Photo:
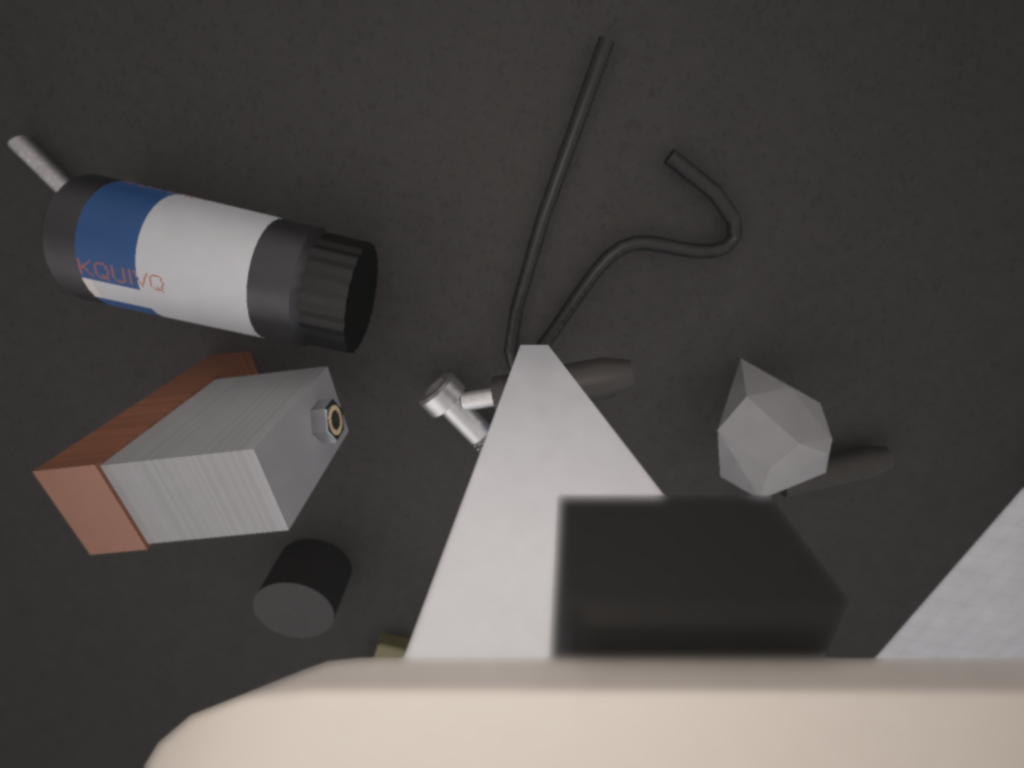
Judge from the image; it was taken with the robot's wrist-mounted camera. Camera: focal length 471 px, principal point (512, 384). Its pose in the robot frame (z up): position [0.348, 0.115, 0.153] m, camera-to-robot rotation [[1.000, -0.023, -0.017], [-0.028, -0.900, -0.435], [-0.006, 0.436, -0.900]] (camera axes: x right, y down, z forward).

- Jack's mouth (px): (335, 420)
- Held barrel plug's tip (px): (461, 402)
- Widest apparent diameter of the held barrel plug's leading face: 13 px
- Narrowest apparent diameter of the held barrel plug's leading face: 4 px
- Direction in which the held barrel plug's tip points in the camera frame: [-0.96, 0.17, 0.20]
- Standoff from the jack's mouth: 36 mm
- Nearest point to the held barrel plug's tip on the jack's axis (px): (457, 406)
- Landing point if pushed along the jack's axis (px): (345, 415)
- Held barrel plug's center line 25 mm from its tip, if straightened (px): (545, 392)

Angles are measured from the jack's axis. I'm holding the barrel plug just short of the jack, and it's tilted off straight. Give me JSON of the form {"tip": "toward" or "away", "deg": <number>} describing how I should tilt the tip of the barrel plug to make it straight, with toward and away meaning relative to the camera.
{"tip": "toward", "deg": 8.4}

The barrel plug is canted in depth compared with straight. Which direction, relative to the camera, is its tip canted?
Away from the camera

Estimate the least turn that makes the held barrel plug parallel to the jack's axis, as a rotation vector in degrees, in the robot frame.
[-1, 6, -7]

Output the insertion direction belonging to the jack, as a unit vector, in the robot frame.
[-1.00, -0.10, 0.00]

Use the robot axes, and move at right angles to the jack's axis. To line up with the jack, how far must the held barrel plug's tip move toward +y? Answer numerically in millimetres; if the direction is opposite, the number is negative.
2

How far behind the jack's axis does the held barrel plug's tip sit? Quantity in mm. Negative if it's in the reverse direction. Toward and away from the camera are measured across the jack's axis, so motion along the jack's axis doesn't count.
7

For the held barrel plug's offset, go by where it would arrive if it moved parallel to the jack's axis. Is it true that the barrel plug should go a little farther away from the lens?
No
